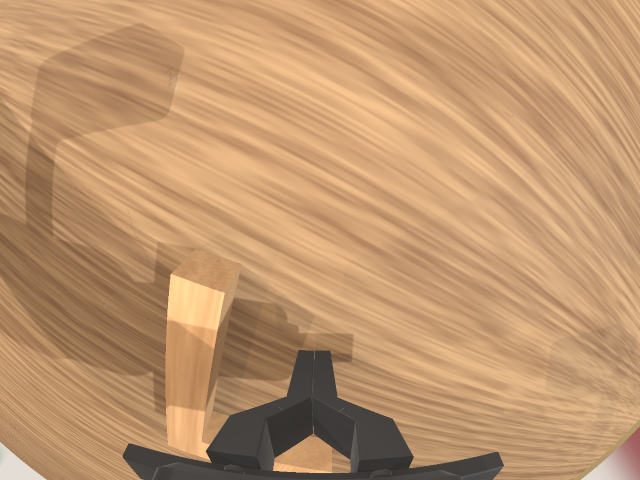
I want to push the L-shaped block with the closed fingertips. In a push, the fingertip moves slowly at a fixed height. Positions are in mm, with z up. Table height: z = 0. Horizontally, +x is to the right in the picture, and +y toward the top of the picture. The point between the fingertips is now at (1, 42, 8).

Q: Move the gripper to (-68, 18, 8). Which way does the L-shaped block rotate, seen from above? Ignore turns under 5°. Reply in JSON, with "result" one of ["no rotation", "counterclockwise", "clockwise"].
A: {"result": "counterclockwise"}
